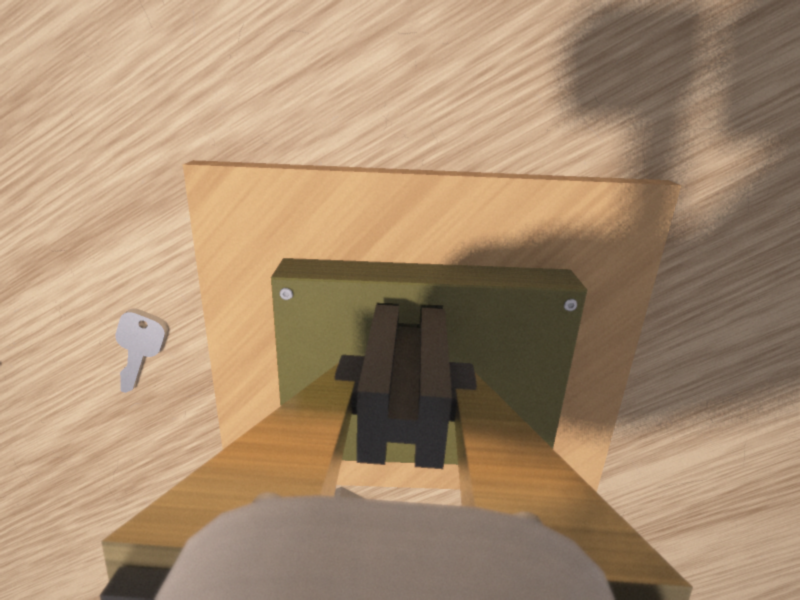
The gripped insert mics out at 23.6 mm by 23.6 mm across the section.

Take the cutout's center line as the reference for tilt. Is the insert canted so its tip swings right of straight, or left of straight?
Right

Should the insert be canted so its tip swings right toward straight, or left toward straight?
Left

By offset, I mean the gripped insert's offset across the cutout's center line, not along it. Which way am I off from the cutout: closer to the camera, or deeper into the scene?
Closer to the camera.

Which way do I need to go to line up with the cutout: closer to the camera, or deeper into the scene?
Deeper into the scene.
